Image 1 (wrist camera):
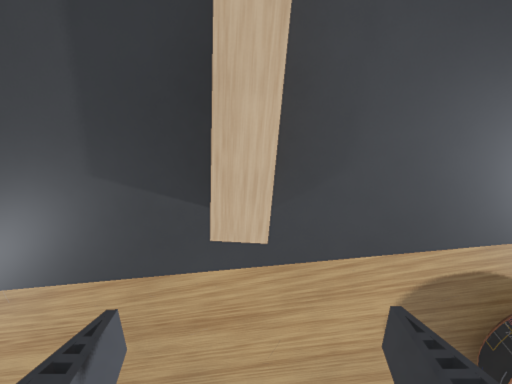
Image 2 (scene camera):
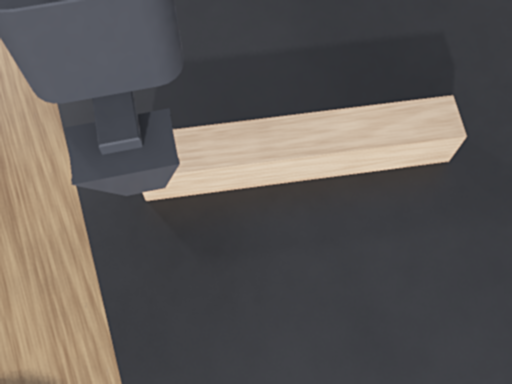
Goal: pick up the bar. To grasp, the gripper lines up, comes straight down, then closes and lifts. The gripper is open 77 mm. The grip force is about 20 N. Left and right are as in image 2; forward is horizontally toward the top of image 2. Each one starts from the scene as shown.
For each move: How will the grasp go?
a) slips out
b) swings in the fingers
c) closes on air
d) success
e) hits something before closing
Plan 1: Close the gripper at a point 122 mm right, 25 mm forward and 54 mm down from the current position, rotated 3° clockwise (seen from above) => c
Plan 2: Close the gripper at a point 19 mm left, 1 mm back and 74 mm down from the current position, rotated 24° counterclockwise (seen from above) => a
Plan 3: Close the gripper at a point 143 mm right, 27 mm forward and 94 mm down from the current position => e
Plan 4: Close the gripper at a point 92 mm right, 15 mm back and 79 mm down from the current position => e
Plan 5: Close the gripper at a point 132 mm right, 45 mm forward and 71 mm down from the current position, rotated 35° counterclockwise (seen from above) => e
